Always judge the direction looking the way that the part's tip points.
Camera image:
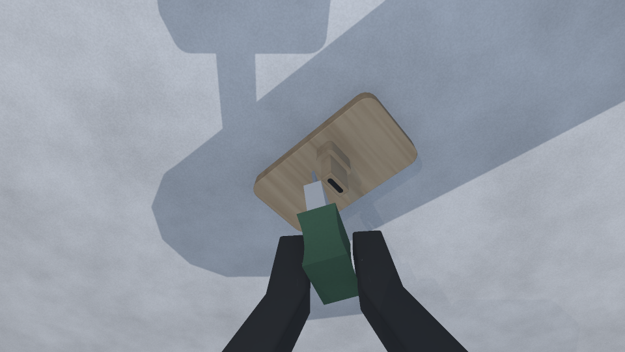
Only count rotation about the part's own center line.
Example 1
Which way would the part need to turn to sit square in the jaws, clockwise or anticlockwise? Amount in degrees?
12 deg clockwise
